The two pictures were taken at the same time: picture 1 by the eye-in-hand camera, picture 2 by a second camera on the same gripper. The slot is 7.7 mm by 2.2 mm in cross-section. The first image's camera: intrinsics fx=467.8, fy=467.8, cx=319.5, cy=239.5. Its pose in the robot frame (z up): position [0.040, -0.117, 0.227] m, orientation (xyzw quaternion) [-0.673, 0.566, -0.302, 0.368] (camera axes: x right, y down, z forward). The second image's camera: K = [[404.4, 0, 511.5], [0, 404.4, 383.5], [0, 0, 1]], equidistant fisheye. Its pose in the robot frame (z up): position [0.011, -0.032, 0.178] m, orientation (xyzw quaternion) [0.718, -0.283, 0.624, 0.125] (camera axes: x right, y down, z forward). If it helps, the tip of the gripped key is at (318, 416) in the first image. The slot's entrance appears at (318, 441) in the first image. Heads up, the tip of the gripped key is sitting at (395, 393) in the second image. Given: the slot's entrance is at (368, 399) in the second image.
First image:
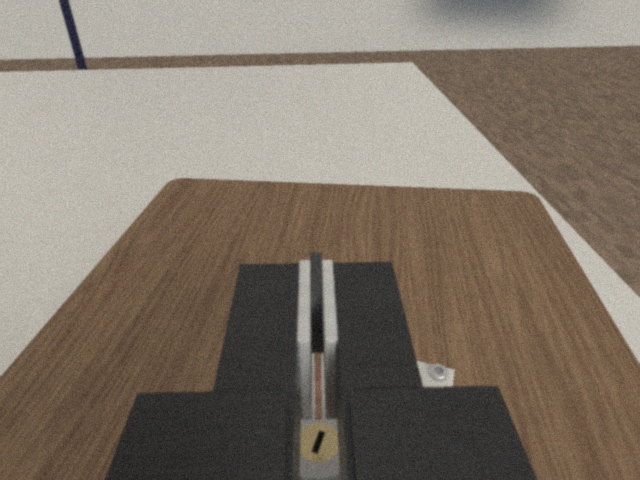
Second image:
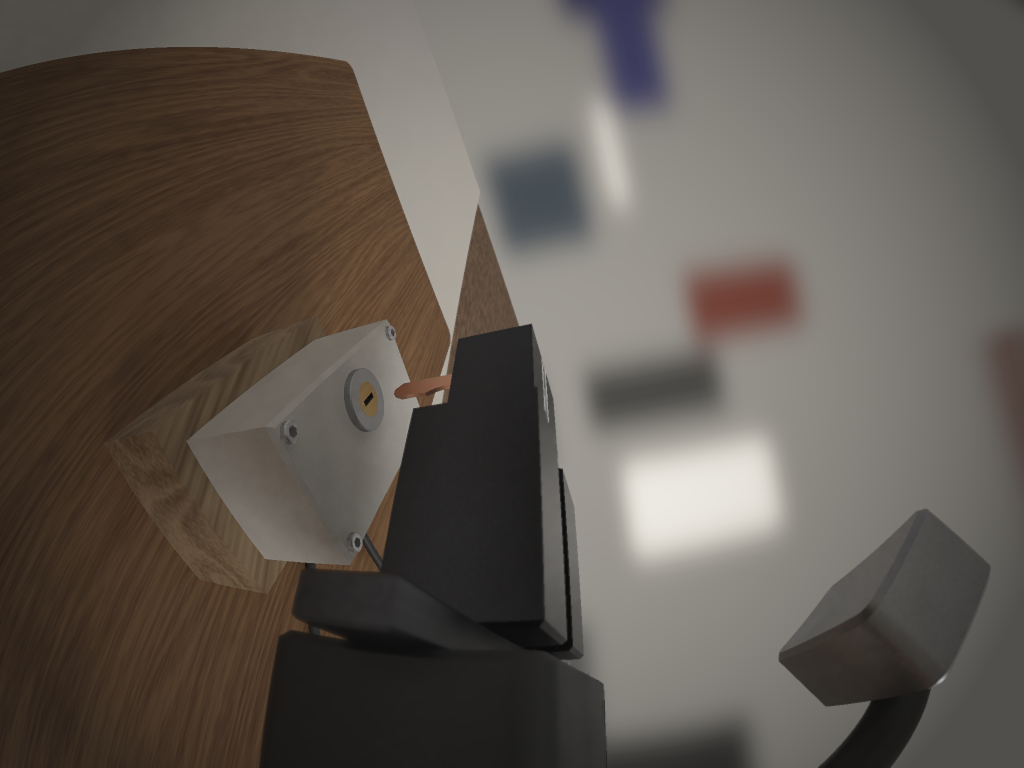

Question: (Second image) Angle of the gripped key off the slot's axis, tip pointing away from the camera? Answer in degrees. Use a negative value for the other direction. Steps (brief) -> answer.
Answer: Tip at (395, 393)
20 mm back along its center line: (445, 384)
If it were straight, that would be at (445, 384)
The difference has a component of 0.0 px further from the camera
At about 0.99 px/mm, that's 0.0 / 0.99 = 0.0 mm
Its tail end leans asin(0.0 / 20) = 0° that way
Answer: 0
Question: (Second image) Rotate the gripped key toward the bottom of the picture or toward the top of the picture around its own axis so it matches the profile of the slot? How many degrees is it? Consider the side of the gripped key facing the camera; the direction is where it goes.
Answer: 19° up
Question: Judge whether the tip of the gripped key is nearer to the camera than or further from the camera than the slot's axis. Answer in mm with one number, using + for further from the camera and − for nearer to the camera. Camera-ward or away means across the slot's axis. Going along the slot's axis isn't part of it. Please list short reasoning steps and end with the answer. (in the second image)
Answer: The second image: tip at (395, 393), slot at (368, 399)
The first image: tip at (318, 416), slot at (318, 441)
Let g be the gap along the axis, d the offset away from the second image's camera, and s the offset downward in the second image
s ≈ -0.2 mm
In the second image it looks 10.1 mm out along the axis: 0.85 g + 0.52 d = 10.1
In the first image it looks 0.3 mm across the axis (right is positive): 0.68 d + 0.74 s = 0.3
Solving: g = 11.5 mm, d = 0.7 mm
Answer: +0.7
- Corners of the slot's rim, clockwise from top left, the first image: (318, 430), (325, 432), (317, 454), (310, 452)
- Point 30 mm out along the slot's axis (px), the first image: (317, 374)
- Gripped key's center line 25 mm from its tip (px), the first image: (317, 356)
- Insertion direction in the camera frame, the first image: [0.01, 0.84, 0.55]
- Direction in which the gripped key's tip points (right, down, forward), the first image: [0.01, 0.84, 0.55]
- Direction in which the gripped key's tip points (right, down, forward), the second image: [-0.97, 0.17, 0.19]
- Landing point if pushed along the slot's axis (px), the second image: (369, 398)
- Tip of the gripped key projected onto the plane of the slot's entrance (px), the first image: (319, 440)
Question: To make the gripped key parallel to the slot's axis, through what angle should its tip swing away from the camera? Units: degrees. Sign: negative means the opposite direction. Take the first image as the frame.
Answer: 0
